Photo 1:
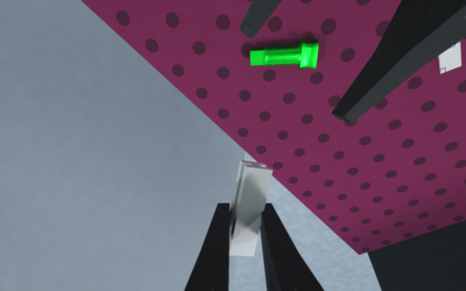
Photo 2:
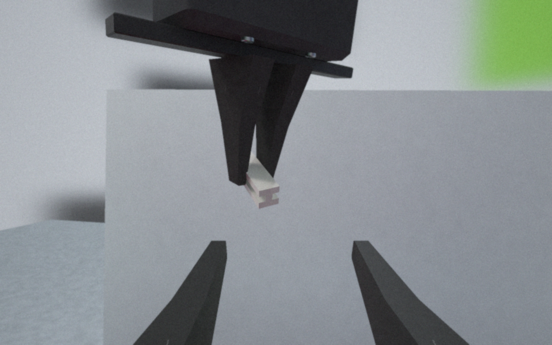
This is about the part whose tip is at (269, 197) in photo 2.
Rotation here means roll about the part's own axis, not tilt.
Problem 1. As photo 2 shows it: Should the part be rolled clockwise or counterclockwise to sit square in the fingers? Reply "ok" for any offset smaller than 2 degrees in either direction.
clockwise

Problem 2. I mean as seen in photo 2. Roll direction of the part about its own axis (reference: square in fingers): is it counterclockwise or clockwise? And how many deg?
counterclockwise, 13.3 degrees

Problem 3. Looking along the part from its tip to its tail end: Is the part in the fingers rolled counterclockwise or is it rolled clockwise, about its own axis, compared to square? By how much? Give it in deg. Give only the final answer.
counterclockwise, 13.3 degrees
